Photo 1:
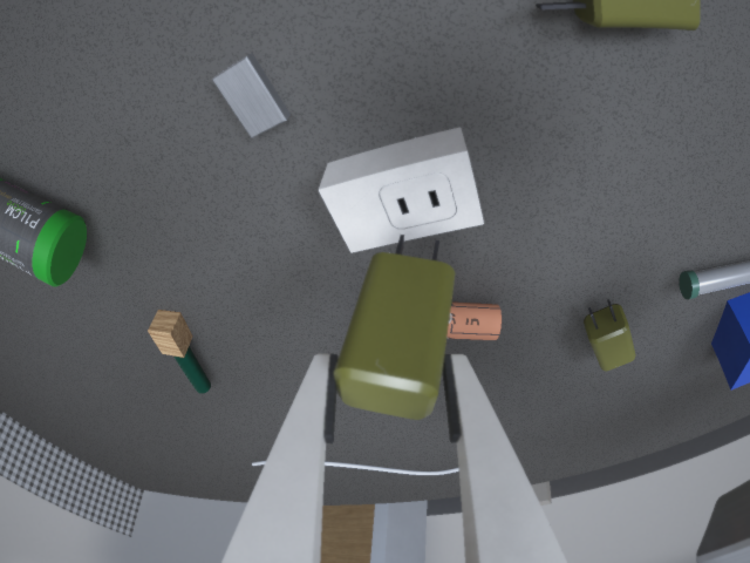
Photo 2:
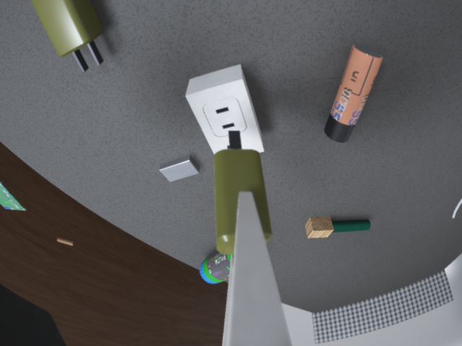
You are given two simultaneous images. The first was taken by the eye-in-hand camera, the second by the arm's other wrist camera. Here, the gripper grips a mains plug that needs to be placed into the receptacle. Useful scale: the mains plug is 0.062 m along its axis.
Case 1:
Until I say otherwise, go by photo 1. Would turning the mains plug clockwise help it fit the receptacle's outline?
No.

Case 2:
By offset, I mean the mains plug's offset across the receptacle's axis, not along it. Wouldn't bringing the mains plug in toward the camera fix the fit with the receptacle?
Yes

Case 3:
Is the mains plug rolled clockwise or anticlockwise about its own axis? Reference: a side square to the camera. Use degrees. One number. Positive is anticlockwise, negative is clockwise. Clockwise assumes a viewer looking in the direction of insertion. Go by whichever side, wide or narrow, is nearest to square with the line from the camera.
4

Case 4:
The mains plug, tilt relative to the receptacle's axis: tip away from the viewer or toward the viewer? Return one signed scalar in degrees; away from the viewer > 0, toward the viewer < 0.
-2

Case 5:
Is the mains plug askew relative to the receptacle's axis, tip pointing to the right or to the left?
Right

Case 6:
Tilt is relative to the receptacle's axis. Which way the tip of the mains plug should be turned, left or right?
It should be turned to the left.
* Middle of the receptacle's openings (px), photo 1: (418, 202)
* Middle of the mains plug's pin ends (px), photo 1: (419, 243)
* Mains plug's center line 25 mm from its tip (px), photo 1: (407, 295)
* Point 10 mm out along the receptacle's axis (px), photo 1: (418, 217)
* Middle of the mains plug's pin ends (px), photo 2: (233, 138)
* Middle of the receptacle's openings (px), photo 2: (225, 118)
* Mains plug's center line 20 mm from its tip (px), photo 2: (235, 167)
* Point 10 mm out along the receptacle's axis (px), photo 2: (225, 128)
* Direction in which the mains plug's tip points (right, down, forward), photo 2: [-0.07, -0.84, 0.53]
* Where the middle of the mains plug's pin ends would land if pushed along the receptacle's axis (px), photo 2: (232, 118)
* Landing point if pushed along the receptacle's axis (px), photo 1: (418, 211)
